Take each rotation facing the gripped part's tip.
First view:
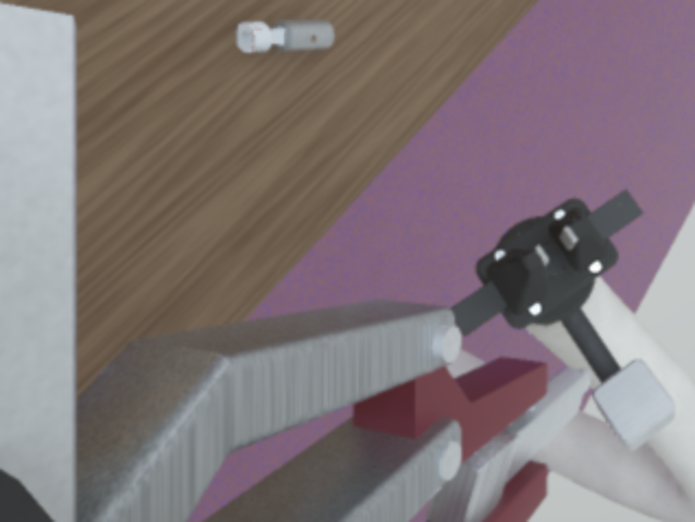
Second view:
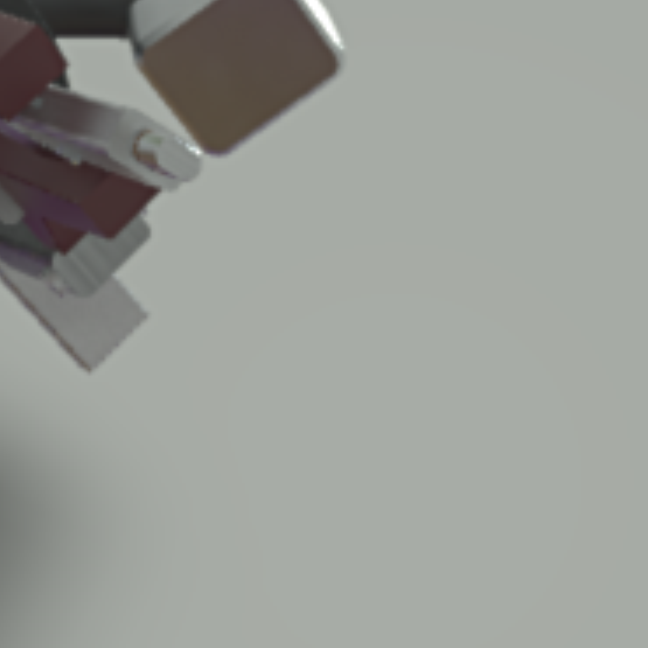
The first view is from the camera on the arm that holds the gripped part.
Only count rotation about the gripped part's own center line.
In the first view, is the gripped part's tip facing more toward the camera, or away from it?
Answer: away

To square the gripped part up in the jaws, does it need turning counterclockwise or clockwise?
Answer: clockwise

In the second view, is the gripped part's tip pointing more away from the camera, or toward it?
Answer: toward

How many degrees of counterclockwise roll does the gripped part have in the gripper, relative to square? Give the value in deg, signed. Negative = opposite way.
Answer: 18
